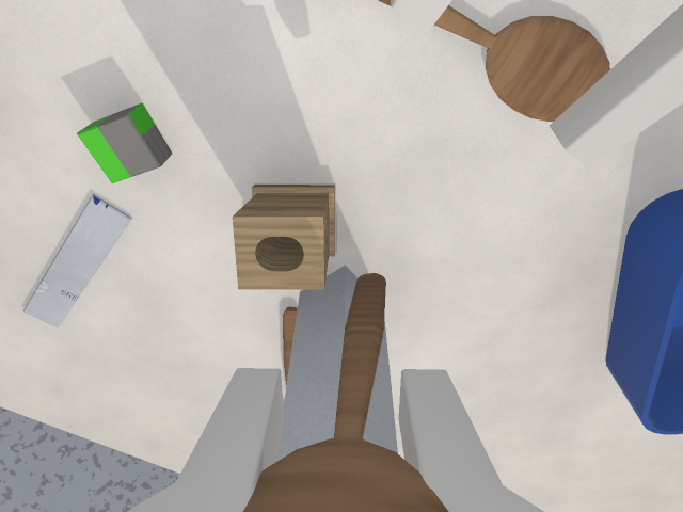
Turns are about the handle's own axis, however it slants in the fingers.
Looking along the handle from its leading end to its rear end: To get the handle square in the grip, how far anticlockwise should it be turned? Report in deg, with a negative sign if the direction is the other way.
4
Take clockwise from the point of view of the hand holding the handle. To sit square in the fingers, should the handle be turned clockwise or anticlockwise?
clockwise
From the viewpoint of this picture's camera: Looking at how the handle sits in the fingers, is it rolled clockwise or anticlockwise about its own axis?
anticlockwise
